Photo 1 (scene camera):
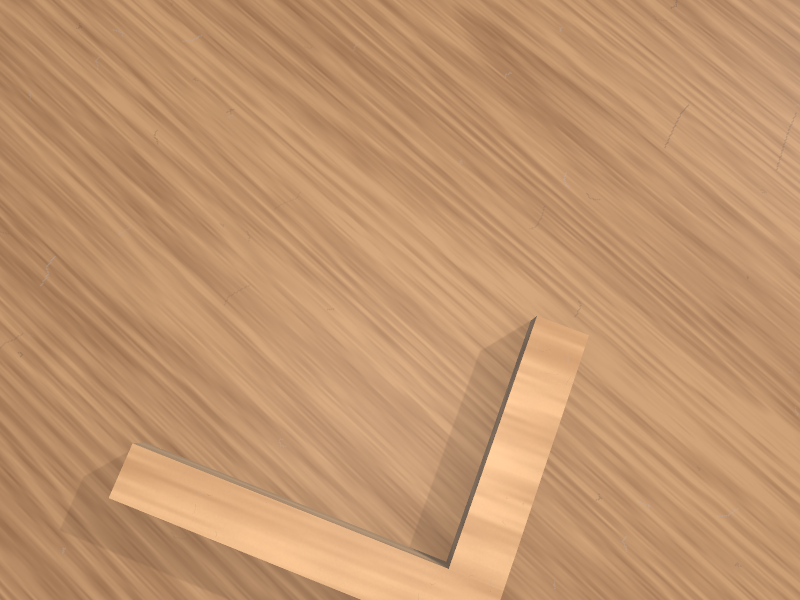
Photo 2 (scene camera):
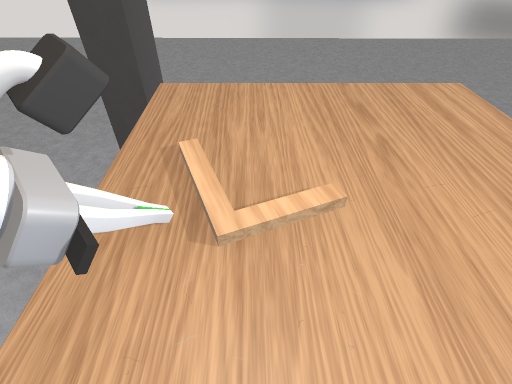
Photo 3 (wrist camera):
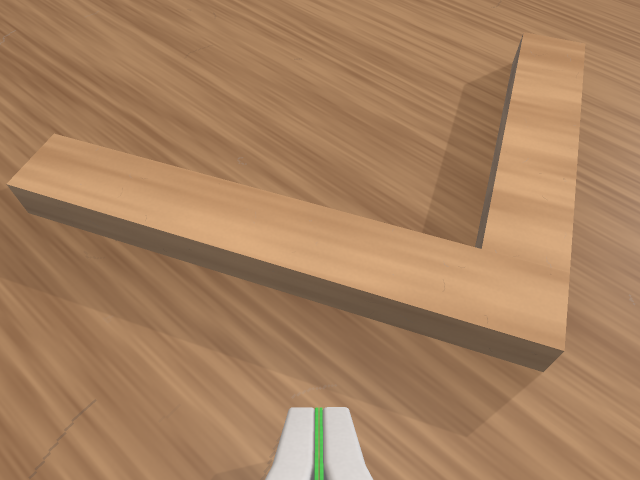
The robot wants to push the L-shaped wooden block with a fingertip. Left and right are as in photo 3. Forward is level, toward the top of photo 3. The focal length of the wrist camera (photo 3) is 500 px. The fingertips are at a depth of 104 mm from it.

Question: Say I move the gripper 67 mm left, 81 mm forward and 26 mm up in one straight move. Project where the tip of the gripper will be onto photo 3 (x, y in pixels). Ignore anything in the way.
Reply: [63, 78]

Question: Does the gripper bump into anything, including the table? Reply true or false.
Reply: false
